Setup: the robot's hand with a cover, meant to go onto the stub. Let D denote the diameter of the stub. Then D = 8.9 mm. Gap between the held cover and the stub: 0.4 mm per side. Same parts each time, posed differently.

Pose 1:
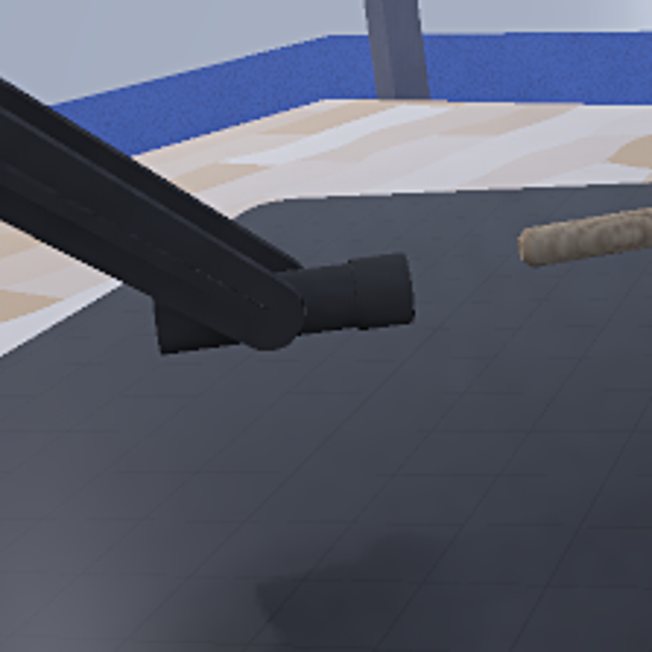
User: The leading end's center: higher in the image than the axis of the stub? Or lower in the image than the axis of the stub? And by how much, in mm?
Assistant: 4 mm lower
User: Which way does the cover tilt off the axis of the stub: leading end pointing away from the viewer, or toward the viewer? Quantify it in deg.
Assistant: 0°
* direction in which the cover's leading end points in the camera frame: [0.97, -0.13, 0.21]

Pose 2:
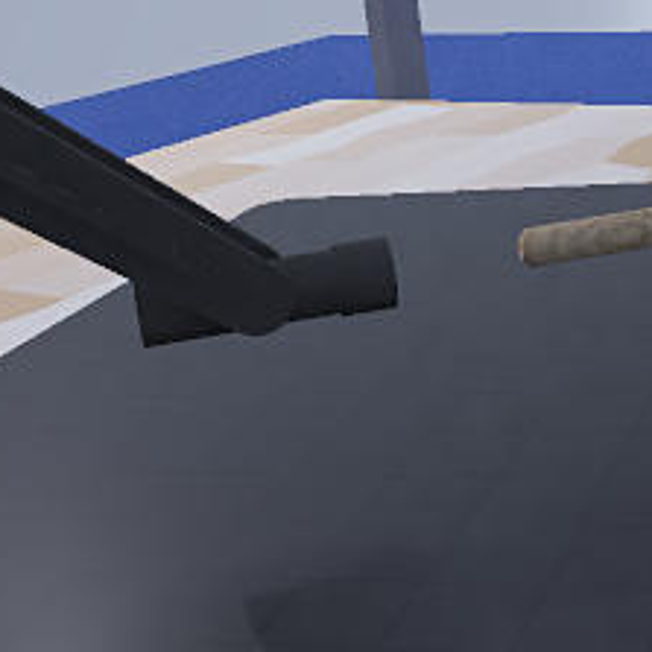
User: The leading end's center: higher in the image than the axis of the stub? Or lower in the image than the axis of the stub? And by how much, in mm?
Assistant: 0 mm
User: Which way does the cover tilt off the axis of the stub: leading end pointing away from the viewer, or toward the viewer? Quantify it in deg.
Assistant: 0°
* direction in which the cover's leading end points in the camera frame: [0.96, -0.16, 0.21]
